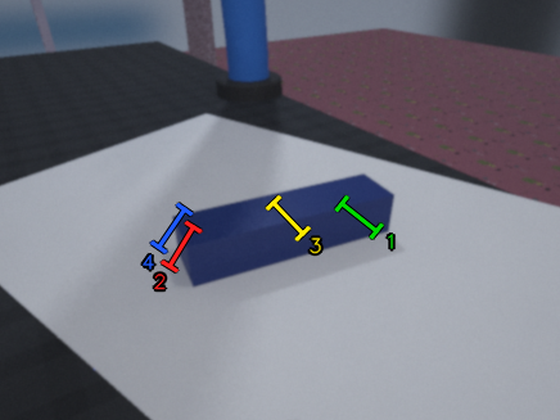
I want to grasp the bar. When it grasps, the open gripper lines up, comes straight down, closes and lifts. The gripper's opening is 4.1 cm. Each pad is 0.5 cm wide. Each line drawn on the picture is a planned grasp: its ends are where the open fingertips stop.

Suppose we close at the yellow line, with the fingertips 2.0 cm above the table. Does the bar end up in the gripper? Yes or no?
Yes
